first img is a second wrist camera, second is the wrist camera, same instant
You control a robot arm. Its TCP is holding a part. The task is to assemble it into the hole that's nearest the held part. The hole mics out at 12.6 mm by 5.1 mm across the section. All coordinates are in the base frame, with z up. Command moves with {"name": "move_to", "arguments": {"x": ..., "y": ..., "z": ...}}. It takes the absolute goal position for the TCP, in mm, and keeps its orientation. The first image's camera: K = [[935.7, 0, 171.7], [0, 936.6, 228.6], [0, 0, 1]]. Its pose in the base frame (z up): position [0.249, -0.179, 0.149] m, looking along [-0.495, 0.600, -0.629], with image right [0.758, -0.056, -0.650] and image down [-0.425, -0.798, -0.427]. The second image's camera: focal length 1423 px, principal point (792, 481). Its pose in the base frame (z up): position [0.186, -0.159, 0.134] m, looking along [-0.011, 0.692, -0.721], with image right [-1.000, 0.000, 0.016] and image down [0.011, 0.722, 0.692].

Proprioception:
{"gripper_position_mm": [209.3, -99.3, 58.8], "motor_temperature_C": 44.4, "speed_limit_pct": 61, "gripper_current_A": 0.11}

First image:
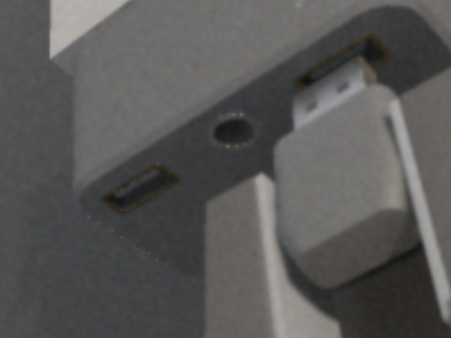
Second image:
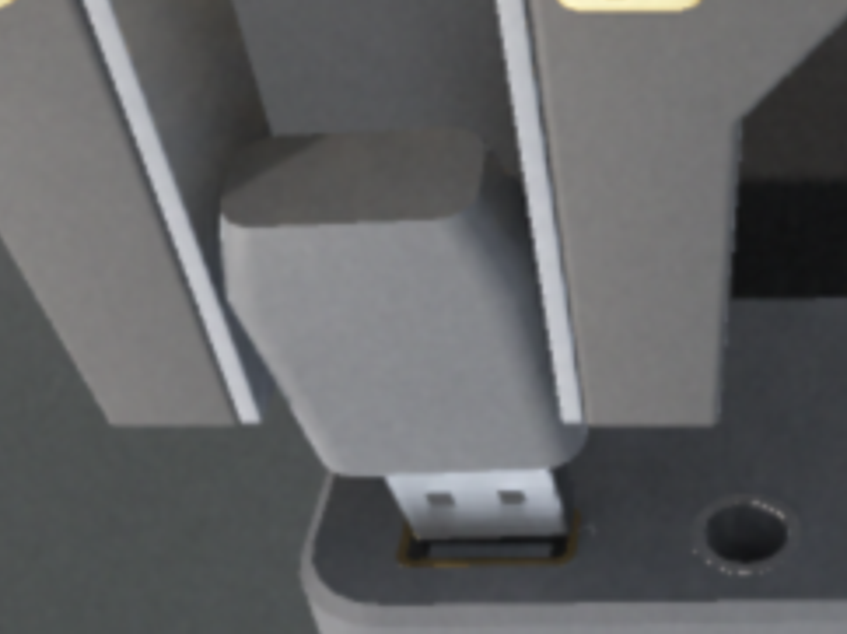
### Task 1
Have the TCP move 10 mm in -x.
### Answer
{"name": "move_to", "arguments": {"x": 199.3, "y": -99.3, "z": 58.8}}
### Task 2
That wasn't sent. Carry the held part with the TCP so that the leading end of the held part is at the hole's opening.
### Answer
{"name": "move_to", "arguments": {"x": 210.7, "y": -95.3, "z": 57.3}}
